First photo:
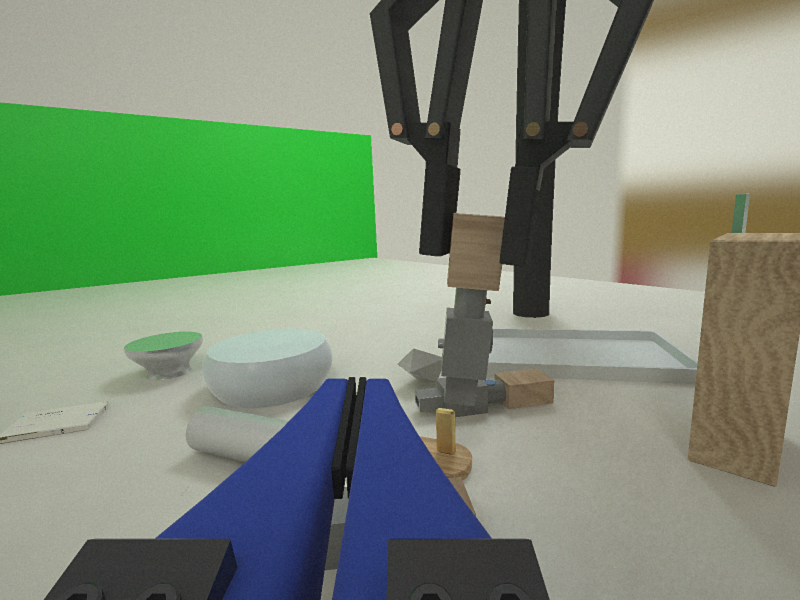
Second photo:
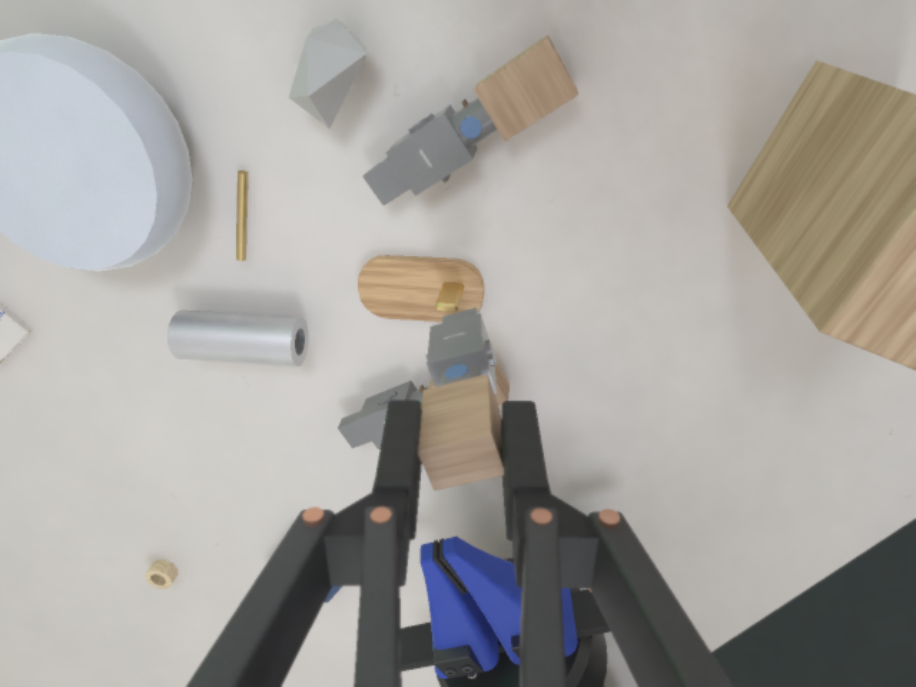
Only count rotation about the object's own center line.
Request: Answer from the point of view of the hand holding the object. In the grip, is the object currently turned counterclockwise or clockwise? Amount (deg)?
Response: Counterclockwise, 17 degrees
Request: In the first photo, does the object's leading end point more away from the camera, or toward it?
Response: Away
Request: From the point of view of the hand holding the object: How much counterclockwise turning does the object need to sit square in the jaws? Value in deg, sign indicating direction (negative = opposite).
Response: -17
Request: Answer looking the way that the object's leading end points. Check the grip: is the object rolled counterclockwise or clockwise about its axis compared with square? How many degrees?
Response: Counterclockwise, 17 degrees
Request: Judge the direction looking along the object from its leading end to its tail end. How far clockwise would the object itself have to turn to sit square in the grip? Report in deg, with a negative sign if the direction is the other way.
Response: -17
